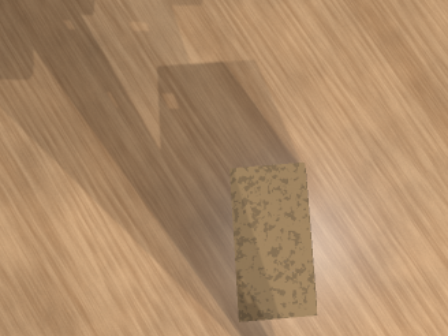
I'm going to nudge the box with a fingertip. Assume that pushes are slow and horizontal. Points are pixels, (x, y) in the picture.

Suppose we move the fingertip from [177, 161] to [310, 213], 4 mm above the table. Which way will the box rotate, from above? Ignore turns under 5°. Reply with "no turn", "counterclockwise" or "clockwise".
clockwise
